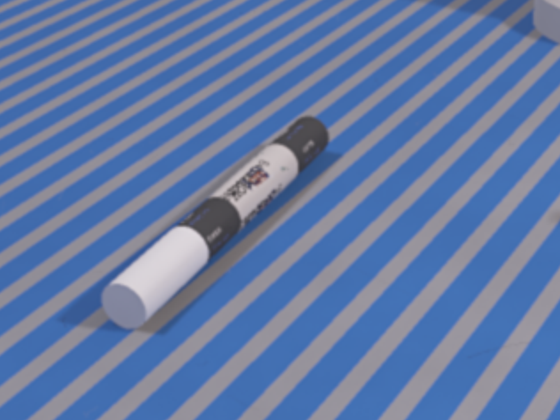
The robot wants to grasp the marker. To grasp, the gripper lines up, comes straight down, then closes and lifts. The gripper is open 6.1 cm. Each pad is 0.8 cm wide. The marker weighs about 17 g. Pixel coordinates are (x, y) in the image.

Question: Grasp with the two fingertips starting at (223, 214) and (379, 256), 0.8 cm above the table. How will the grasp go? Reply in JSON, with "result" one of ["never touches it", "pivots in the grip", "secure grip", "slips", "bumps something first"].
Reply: {"result": "bumps something first"}
